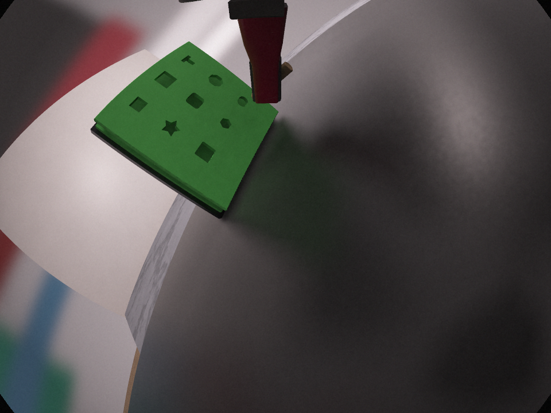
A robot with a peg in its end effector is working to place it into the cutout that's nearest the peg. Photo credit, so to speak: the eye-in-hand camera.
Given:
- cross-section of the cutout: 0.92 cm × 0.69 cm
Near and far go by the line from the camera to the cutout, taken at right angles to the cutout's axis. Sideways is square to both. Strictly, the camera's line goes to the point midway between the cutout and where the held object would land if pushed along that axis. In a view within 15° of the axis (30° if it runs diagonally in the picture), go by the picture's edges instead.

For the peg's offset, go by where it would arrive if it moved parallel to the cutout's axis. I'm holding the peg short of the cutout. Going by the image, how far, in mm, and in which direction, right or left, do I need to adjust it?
3.9 mm, left
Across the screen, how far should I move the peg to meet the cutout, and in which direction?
3.9 mm to the left
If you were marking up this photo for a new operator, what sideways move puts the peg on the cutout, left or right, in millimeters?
Left, 3.9 mm
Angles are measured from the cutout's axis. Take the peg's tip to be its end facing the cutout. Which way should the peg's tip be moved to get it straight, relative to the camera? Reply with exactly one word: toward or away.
away
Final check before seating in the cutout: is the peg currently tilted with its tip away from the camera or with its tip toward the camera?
It is tilted with its tip 13° toward the camera.
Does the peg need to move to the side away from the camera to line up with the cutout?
Yes
